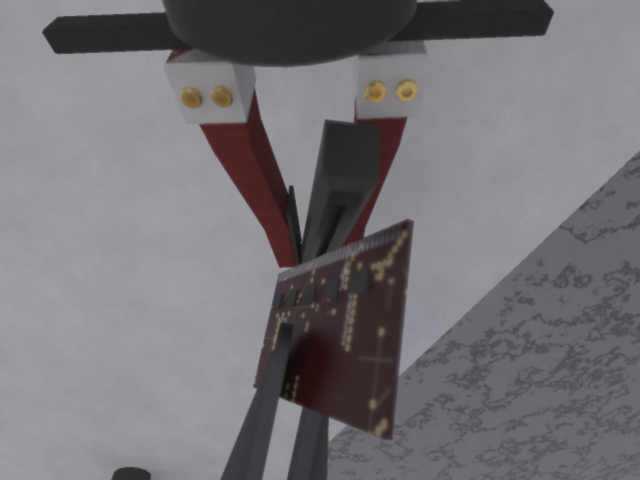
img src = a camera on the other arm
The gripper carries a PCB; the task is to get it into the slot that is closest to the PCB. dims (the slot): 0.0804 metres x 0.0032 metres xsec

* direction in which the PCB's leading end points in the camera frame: [0.17, -0.93, 0.34]
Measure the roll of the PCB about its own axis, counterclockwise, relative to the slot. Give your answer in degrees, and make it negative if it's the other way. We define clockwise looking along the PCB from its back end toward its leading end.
-21
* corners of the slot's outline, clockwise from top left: x=333, y=205, x=346, y=206, x=316, y=274, x=309, y=273
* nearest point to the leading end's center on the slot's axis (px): x=321, y=263
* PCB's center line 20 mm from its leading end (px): x=314, y=319
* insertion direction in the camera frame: [0.04, -0.96, 0.29]
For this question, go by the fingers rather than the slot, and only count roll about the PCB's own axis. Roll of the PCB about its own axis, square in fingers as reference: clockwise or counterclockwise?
clockwise
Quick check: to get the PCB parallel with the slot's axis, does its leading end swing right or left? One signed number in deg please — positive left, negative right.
7
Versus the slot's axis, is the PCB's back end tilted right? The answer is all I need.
no
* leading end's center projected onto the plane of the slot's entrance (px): x=326, y=240
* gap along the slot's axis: 4.7 mm
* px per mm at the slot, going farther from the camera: 0.8
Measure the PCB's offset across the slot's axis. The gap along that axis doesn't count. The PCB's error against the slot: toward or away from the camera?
Toward
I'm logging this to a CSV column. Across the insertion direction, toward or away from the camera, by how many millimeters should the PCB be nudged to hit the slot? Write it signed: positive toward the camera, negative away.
-11.9
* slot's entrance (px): x=322, y=250
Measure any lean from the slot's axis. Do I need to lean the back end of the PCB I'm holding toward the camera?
No.
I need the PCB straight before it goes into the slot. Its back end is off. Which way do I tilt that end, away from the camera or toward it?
Away from the camera.
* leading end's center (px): x=326, y=254
